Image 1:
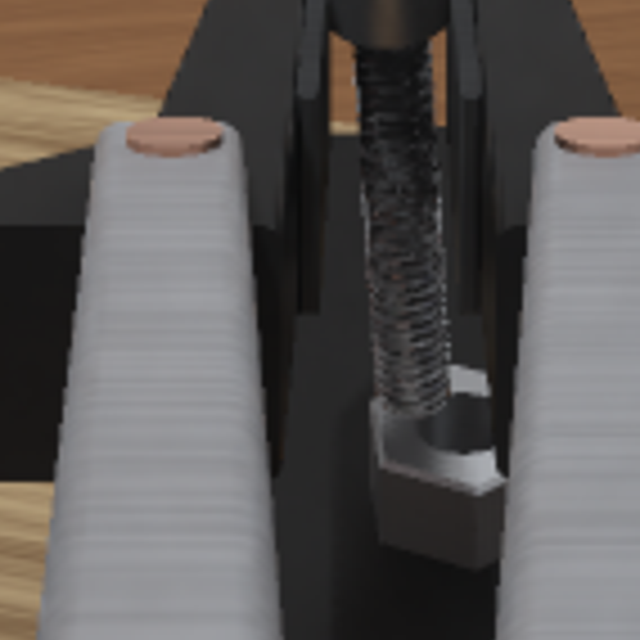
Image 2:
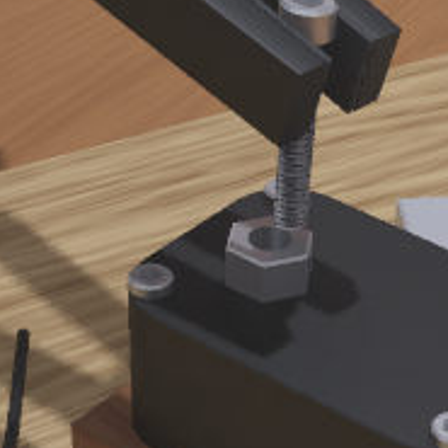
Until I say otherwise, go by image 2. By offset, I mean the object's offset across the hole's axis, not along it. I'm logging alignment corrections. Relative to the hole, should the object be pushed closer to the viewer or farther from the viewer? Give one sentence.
It should be pushed closer to the viewer.

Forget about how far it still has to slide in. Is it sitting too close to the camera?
No

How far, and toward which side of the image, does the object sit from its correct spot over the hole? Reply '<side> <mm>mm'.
right 3mm

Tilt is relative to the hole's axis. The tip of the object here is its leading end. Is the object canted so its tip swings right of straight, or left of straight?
Left

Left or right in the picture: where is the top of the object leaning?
Right

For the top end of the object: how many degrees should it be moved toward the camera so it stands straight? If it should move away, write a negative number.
+2°

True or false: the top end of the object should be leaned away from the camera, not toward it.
False

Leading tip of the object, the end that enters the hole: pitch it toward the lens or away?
Away
